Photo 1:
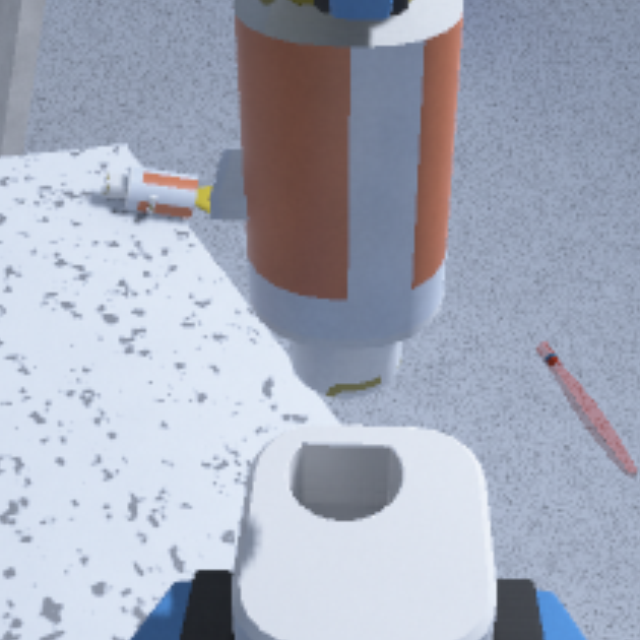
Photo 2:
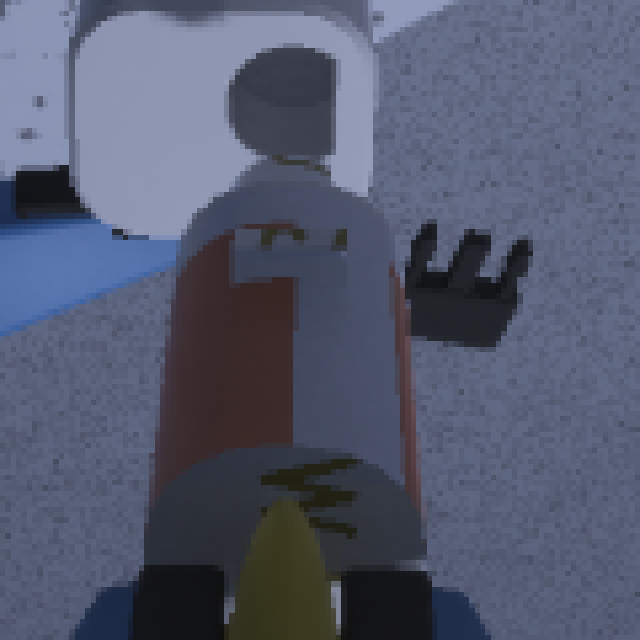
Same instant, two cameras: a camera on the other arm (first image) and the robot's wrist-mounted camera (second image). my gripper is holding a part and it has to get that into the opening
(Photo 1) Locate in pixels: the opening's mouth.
(344, 472)

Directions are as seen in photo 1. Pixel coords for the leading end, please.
(345, 361)

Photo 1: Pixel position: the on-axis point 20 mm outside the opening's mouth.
(345, 347)

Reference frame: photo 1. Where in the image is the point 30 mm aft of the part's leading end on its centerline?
(347, 128)

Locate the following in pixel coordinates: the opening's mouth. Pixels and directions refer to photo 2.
(292, 105)

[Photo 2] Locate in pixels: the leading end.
(290, 206)

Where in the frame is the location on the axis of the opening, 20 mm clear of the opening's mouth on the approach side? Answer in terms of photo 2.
(290, 218)

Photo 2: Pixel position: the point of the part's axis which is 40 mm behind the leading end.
(284, 522)

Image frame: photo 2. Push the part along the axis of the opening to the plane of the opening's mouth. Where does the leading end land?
(292, 105)

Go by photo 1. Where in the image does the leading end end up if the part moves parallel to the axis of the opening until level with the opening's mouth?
(344, 472)

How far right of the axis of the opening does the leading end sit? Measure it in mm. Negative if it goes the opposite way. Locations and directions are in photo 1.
0

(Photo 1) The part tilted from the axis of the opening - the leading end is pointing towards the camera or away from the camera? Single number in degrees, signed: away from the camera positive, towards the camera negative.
0

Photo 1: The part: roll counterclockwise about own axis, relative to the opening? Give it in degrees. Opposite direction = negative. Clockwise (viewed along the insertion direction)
0
